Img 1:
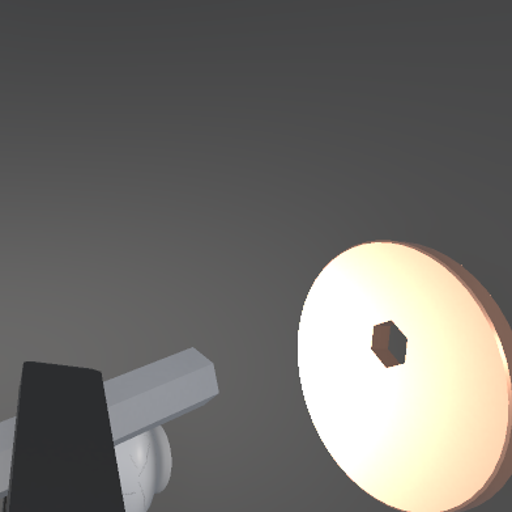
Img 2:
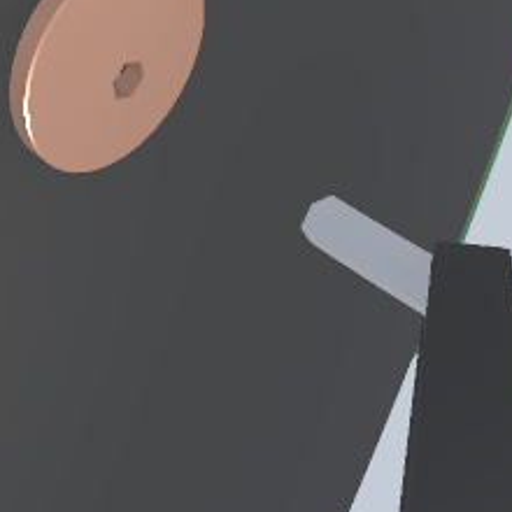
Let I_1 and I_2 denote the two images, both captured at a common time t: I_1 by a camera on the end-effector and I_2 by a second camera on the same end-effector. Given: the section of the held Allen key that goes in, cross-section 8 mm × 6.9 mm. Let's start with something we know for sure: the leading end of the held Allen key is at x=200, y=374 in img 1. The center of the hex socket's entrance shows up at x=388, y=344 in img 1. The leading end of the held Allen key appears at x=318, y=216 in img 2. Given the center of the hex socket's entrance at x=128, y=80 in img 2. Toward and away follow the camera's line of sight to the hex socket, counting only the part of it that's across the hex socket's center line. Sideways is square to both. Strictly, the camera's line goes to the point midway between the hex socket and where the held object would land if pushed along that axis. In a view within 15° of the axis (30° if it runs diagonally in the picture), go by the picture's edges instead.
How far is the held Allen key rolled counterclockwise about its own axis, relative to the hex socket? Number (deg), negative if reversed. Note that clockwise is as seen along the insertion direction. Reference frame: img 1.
+14
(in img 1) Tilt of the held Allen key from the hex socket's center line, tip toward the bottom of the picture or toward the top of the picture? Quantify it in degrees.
Up, 15°
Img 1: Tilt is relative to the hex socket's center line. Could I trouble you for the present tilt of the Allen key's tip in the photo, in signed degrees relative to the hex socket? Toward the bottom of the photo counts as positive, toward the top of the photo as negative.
-15°
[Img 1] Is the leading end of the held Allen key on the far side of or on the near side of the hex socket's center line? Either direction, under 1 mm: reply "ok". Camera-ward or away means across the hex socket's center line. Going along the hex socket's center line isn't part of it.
Near side
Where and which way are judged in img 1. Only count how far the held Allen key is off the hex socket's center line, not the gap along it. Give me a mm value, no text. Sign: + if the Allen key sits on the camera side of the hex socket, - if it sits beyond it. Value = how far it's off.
4
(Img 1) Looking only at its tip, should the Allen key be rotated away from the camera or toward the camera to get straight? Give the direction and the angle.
Toward the camera, 6°
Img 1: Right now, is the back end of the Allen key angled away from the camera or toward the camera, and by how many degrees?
Toward the camera, 6 degrees
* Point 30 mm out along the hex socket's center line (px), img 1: x=257, y=344
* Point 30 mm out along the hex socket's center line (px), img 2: x=260, y=163
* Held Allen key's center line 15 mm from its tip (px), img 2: x=395, y=265
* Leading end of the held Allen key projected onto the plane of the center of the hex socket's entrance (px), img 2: x=107, y=83
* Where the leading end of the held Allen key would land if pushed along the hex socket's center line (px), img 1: x=410, y=370
